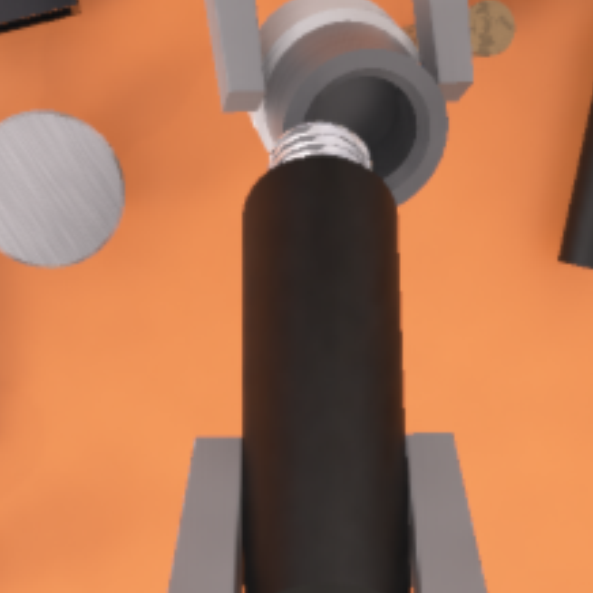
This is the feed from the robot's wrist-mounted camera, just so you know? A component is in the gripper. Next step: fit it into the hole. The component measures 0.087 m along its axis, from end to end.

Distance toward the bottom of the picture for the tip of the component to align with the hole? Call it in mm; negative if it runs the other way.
-2.8
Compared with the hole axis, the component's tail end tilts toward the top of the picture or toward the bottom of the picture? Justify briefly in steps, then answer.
Tip at (319, 163)
50 mm back along its center line: (323, 392)
If it were straight, that would be at (404, 309)
The difference has a component of 83.7 px toward the bottom of the picture
At about 7.09 px/mm, that's 83.7 / 7.09 = 11.8 mm
Its tail end leans asin(11.8 / 50) = 14° that way, so its tip points toward the top of the picture
Answer: down
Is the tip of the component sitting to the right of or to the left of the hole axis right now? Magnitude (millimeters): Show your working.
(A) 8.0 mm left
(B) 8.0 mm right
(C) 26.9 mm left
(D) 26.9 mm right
Tip at (319, 163), hole at (366, 135)
Gap along the axis ≈ 2.8 mm
Pushed straight in, it lands at (315, 157)
Its miss has a component of 51.0 px left
Scale that way ≈ 6.35 px/mm
Offset = 51.0 / 6.35 = 8.0 mm
Answer: A
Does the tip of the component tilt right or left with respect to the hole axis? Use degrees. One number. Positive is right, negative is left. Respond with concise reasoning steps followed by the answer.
Tip at (319, 163)
50 mm back along its center line: (323, 392)
If it were straight, that would be at (404, 309)
The difference has a component of 76.6 px left
At about 7.87 px/mm, that's 76.6 / 7.87 = 9.7 mm
Its tail end leans asin(9.7 / 50) = 11° that way, so its tip points right
Answer: +11
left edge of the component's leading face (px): (271, 162)
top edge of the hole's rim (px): (366, 79)
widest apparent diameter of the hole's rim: 113 px
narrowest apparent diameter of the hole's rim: 103 px
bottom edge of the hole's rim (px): (365, 188)
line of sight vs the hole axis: 24°
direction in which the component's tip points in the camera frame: [-0.03, -0.75, 0.67]
